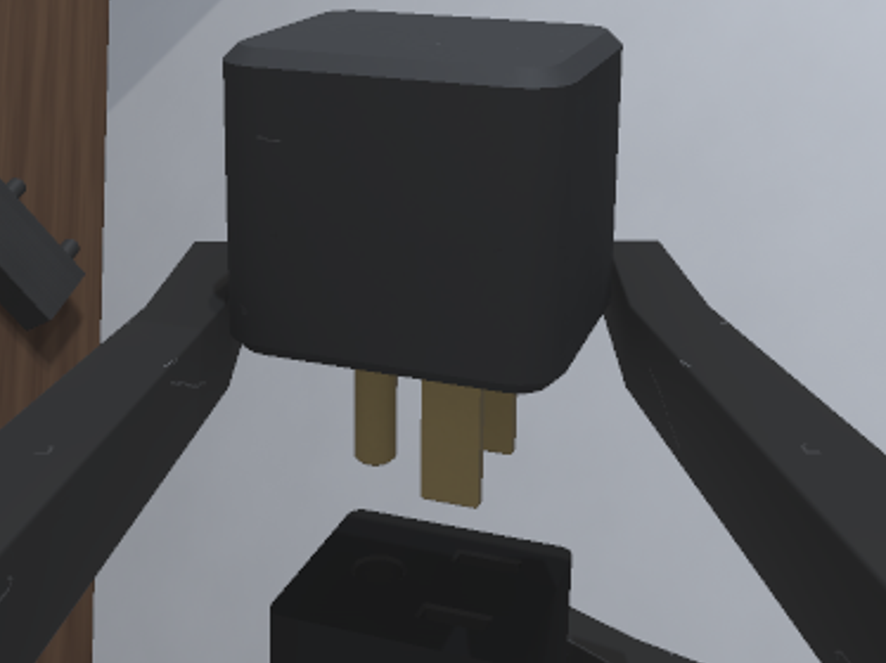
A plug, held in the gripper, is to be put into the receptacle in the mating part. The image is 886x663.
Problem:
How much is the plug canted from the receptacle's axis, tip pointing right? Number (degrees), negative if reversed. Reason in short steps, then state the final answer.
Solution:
Tip at (425, 467)
30 mm back along its center line: (428, 204)
If it were straight, that would be at (433, 202)
The difference has a component of 4.7 px left
At about 9.53 px/mm, that's 4.7 / 9.53 = 0.5 mm
Its tail end leans asin(0.5 / 30) = 1° that way, so its tip points right
Answer: +1
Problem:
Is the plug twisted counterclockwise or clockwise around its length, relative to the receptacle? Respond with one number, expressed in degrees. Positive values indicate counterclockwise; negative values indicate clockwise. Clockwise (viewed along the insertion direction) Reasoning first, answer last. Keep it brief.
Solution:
Across its tip, its midline runs from (356, 454) to (496, 479)
Matched to the receptacle, that would run from (355, 455) to (497, 479)
So it's rolled about 1° clockwise
Answer: -1
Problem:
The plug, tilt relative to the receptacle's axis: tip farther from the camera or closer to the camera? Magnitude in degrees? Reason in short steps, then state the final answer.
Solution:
Tip at (425, 467)
30 mm back along its center line: (428, 204)
If it were straight, that would be at (433, 202)
The difference has a component of 2.8 px closer to the camera
At about 2.34 px/mm, that's 2.8 / 2.34 = 1.2 mm
Its tail end leans asin(1.2 / 30) = 2° that way, so its tip points farther from the camera
Answer: Farther, 2°
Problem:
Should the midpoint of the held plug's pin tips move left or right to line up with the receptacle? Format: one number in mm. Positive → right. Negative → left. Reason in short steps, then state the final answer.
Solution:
Tip at (425, 467), receptacle at (427, 579)
Gap along the axis ≈ 14.4 mm
Pushed straight in, it lands at (421, 587)
Its miss has a component of 5.8 px left
Scale that way ≈ 8.88 px/mm
Offset = 5.8 / 8.88 = 0.7 mm
Answer: +0.7
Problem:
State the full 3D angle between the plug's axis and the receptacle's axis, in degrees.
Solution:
2°
